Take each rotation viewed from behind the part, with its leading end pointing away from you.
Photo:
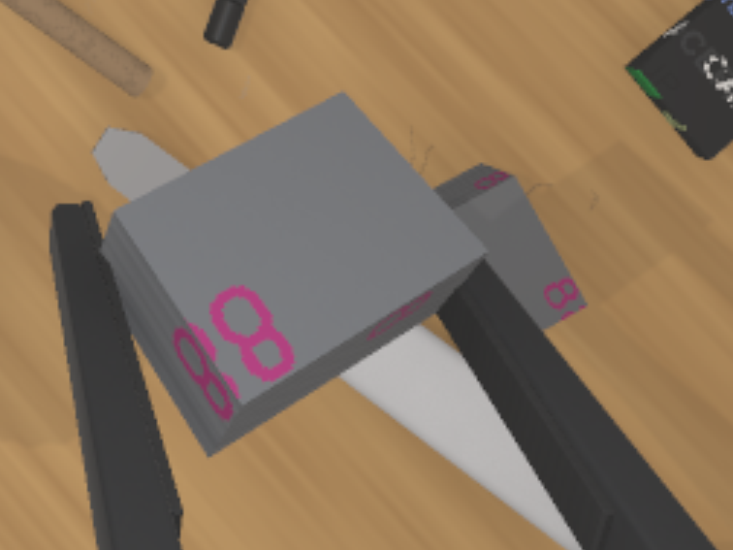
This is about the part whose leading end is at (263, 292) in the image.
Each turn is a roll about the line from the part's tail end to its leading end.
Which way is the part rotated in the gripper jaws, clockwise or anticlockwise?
Anticlockwise
